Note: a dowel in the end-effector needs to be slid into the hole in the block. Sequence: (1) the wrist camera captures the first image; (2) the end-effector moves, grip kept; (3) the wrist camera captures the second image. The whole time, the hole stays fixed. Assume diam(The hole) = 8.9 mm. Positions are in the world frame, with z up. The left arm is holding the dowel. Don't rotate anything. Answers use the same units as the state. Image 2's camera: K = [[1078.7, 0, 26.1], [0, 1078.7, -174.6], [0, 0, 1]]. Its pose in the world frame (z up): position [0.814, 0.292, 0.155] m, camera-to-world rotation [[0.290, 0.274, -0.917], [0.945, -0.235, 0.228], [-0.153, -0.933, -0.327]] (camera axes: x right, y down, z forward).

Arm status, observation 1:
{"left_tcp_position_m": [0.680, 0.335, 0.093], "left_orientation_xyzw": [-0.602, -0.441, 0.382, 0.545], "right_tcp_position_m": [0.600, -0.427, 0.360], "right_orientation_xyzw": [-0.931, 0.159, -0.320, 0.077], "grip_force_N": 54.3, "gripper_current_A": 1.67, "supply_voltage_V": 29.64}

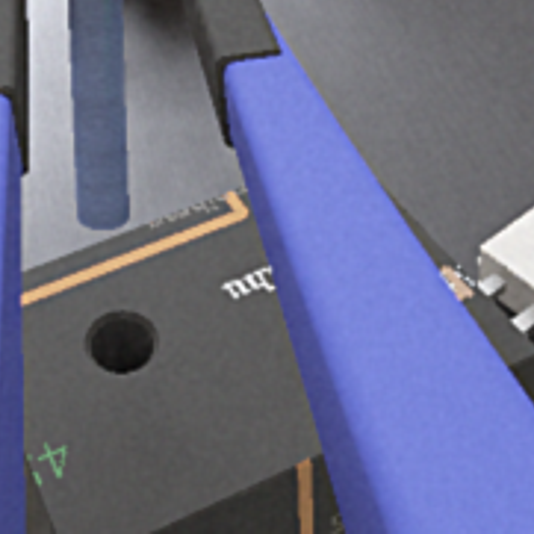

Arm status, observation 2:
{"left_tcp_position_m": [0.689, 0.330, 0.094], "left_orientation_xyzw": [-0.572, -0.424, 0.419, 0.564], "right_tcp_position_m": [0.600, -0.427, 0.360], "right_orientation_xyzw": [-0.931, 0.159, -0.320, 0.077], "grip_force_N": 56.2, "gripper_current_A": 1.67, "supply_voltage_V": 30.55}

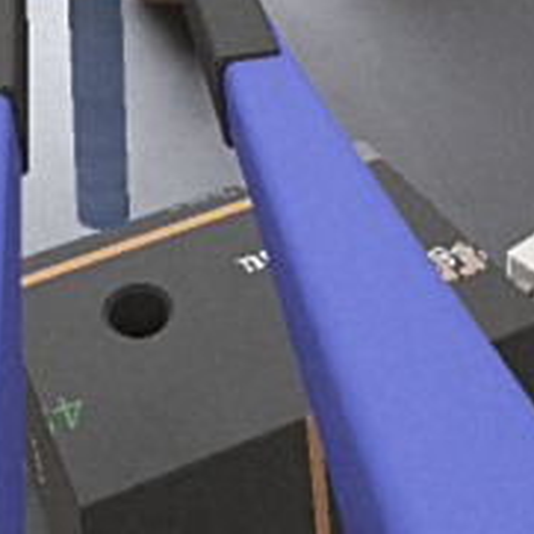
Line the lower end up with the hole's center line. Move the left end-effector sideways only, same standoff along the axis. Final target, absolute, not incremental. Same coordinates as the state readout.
[0.690, 0.333, 0.094]
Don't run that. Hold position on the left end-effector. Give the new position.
[0.689, 0.330, 0.094]
